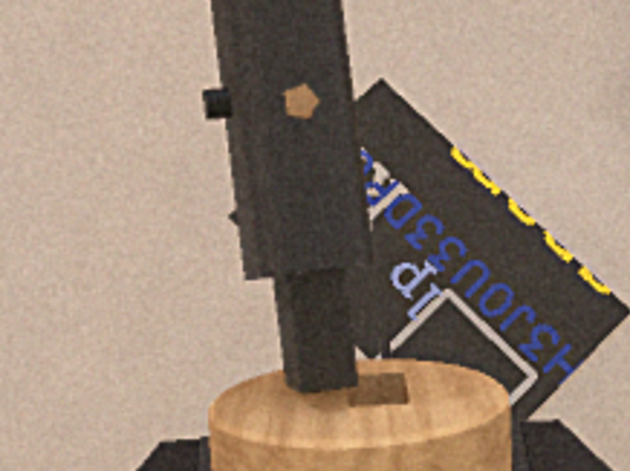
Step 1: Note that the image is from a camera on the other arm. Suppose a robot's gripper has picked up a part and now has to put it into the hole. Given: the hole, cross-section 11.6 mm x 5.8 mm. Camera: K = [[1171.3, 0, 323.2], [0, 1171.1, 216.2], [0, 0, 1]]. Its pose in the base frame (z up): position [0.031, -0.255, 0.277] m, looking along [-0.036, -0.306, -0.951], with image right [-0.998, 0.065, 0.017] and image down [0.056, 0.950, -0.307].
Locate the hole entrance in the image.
[377, 388]
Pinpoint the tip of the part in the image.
[321, 387]
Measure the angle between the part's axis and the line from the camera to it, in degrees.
85
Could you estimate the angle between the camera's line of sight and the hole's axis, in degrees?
75
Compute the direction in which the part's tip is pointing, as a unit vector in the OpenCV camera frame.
[0.13, 0.99, -0.06]
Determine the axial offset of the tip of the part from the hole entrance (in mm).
1.2
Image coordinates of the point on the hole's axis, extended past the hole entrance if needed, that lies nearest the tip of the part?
[376, 376]
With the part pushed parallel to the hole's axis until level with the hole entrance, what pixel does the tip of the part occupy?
[321, 399]
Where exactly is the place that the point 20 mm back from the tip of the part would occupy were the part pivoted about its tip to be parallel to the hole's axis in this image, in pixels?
[308, 179]
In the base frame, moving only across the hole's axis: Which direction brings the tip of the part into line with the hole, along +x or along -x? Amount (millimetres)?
5.6 mm -x
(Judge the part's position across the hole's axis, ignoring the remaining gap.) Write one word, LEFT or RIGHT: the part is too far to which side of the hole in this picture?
LEFT
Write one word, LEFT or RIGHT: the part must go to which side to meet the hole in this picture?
RIGHT
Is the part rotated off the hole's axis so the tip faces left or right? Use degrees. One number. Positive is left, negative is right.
-4
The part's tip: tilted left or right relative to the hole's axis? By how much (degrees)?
4° right
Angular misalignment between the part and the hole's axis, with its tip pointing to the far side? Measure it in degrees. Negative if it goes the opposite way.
-10
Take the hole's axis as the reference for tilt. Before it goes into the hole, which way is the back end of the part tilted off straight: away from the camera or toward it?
The back end is tilted 10° away from the camera.
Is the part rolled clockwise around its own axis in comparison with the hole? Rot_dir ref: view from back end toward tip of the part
No
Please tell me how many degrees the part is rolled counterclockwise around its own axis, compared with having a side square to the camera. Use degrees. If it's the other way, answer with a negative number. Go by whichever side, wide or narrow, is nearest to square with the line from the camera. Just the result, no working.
9
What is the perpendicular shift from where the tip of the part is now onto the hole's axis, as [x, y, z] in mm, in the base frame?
[-5.6, -1.0, -2.2]
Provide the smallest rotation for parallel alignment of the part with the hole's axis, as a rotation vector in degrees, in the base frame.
[-10, -2, -3]
